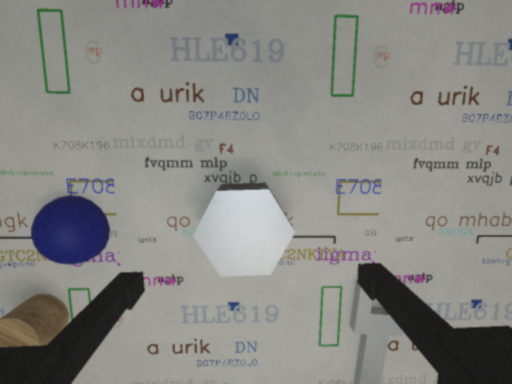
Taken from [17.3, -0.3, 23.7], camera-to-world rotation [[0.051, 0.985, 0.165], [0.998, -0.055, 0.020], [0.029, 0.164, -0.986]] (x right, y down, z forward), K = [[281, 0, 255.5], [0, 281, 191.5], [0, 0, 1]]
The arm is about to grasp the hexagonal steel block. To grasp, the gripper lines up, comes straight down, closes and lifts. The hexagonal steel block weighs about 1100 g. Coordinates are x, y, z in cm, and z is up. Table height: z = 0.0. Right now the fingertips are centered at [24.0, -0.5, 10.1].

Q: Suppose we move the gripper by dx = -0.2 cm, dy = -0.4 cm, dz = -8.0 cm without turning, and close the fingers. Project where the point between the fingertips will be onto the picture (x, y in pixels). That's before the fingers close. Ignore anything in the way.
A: [244, 227]

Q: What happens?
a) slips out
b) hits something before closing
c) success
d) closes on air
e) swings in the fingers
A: c

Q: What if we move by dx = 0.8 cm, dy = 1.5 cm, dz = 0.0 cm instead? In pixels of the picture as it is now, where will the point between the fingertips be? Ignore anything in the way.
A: [282, 289]

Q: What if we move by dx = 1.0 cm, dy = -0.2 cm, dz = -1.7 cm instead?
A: [249, 279]

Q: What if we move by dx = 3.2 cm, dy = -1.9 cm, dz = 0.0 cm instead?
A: [218, 334]

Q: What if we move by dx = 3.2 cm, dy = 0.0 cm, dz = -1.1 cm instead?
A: [254, 319]

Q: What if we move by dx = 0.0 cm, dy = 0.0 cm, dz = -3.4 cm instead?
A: [251, 252]

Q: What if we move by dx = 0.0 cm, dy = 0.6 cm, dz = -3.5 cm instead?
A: [260, 250]

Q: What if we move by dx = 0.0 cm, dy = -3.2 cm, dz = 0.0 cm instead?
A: [188, 280]

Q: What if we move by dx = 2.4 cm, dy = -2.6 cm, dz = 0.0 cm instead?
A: [205, 323]
